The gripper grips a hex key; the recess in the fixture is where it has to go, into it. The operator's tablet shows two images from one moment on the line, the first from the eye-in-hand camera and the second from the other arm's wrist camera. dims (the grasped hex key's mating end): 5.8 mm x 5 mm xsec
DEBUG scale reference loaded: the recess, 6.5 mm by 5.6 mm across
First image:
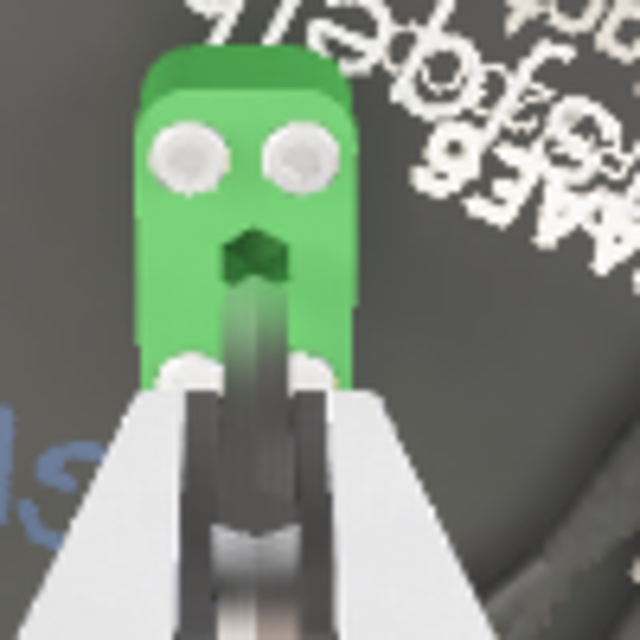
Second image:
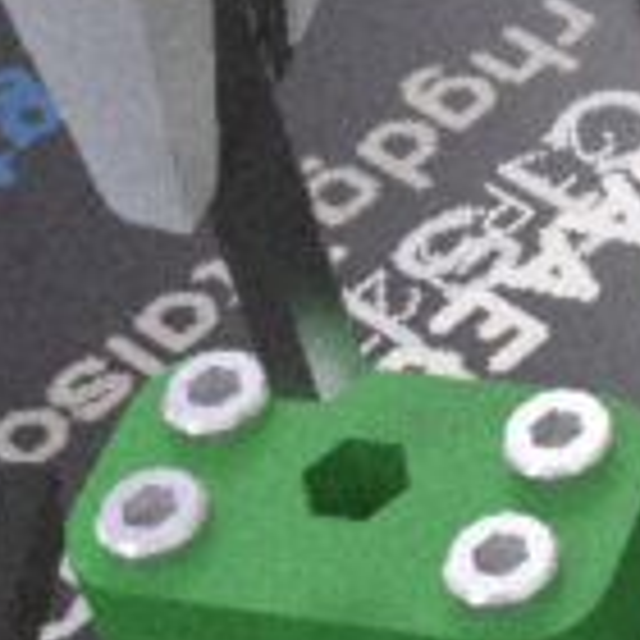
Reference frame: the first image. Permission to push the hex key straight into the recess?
Yes. It's lined up and straight, so guide it straight in.
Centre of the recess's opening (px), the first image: (255, 263)
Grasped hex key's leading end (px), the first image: (255, 306)
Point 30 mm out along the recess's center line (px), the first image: (255, 443)
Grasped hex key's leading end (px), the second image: (316, 370)
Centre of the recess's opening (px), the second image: (355, 479)
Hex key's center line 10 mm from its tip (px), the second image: (270, 235)
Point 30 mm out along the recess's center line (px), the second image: (215, 69)
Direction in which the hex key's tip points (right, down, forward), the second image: [0.13, 0.71, 0.69]
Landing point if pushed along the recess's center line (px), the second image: (353, 479)
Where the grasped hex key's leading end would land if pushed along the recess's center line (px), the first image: (255, 261)
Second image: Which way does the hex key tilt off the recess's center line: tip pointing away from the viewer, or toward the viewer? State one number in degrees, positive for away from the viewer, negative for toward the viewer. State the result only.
0.0
